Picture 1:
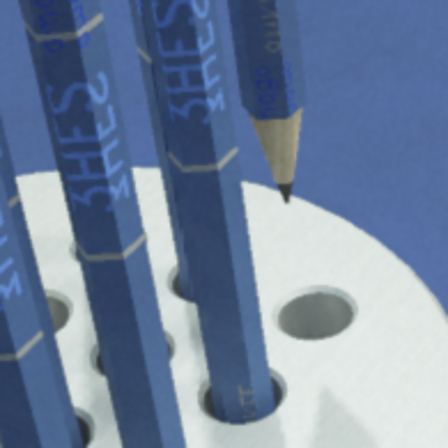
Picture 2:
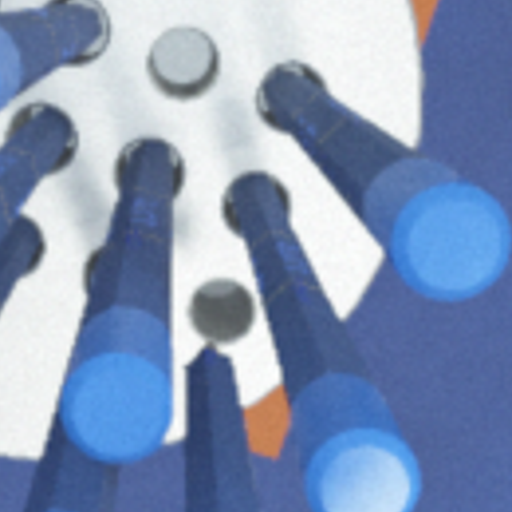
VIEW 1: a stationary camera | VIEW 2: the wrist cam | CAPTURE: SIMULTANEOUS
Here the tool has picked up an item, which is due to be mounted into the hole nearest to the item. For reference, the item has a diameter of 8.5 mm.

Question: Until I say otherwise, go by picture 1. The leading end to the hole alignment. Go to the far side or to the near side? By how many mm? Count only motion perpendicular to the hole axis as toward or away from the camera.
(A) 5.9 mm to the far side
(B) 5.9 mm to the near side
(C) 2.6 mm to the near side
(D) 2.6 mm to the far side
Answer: D

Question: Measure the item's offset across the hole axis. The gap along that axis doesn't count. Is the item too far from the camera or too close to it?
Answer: Too close to the camera, by 2.6 mm.
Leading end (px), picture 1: (287, 202)
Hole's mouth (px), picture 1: (314, 312)
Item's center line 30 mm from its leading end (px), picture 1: (262, 8)
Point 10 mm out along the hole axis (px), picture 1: (308, 258)
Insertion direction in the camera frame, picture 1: [0.14, 0.78, 0.61]
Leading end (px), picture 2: (207, 342)
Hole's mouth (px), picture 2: (221, 311)
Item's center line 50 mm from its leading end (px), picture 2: (219, 469)
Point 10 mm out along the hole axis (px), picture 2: (224, 327)
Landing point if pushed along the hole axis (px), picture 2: (204, 305)
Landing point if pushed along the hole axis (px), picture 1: (302, 325)
